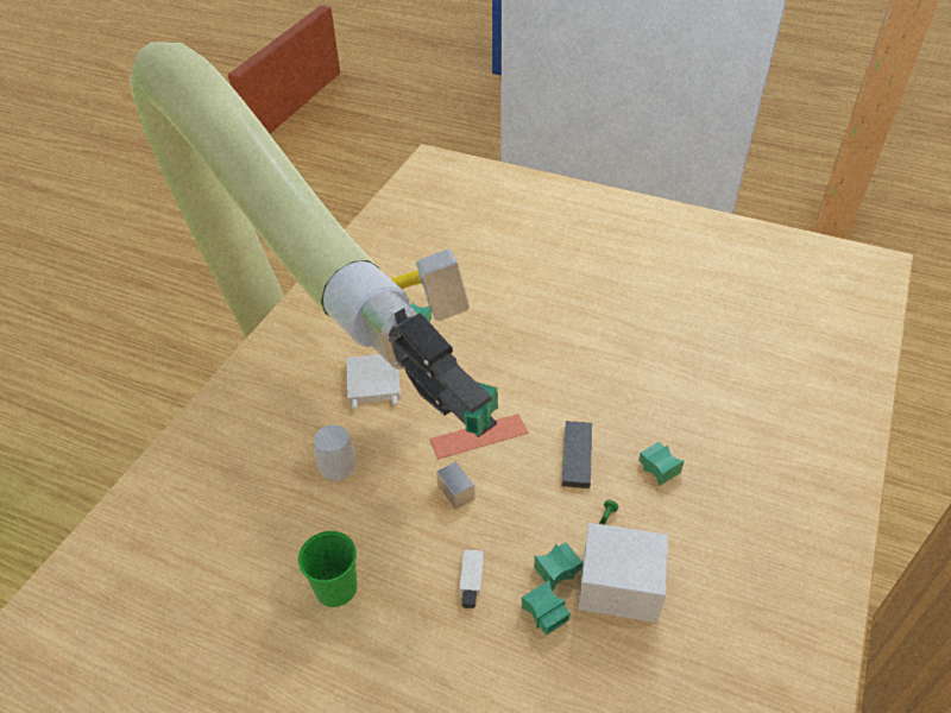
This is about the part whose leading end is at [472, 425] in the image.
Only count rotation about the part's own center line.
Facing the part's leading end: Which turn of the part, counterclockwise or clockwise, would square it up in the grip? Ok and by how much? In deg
Counterclockwise, 7 deg
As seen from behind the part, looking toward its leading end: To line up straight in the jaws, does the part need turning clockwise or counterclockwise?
Clockwise
